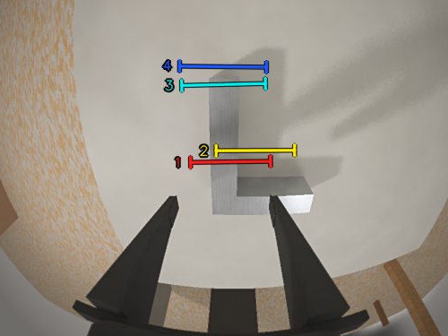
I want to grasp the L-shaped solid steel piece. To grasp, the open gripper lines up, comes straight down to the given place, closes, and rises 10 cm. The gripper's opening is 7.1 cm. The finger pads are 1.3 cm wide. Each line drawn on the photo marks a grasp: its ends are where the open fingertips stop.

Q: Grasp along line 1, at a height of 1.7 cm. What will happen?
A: It's held firmly, and lifts cleanly.
